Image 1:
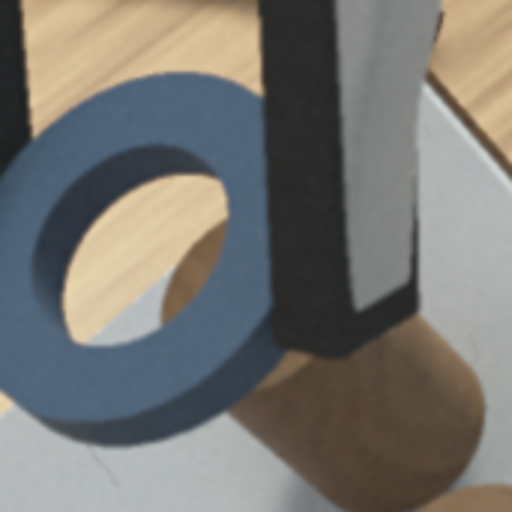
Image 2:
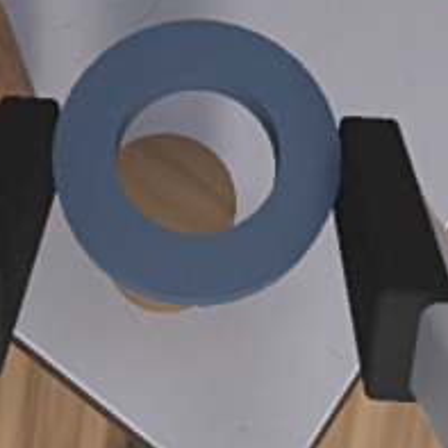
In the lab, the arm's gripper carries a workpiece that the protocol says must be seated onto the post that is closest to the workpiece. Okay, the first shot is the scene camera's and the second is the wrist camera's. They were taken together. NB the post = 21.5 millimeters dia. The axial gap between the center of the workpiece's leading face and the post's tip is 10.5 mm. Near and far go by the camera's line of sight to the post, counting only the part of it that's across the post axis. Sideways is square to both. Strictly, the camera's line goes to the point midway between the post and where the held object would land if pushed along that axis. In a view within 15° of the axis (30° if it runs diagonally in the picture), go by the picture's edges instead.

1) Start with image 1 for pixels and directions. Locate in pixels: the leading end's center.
(159, 273)
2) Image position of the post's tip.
(253, 297)
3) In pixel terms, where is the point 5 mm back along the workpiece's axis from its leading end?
(135, 252)
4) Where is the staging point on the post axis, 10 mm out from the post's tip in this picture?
(208, 256)
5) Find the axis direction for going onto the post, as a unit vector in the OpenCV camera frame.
[0.58, 0.33, 0.75]
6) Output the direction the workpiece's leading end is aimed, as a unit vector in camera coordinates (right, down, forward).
[0.59, 0.34, 0.74]
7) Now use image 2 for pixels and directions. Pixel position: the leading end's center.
(196, 165)
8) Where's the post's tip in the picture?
(164, 202)
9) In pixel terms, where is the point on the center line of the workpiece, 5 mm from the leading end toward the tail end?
(197, 155)
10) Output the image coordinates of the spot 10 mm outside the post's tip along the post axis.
(163, 184)
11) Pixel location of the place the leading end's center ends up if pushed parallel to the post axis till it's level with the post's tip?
(195, 184)
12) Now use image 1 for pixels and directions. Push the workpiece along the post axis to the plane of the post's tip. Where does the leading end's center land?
(207, 316)
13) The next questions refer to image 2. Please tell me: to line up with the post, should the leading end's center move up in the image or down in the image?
Down
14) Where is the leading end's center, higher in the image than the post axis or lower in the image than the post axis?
Higher
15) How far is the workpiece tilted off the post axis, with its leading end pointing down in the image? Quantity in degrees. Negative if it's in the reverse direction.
0
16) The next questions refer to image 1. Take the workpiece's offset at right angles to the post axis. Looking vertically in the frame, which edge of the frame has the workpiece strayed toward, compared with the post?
The bottom edge
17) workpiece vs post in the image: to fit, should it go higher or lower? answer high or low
high
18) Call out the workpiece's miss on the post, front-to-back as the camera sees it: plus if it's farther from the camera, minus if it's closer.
+2.7 mm
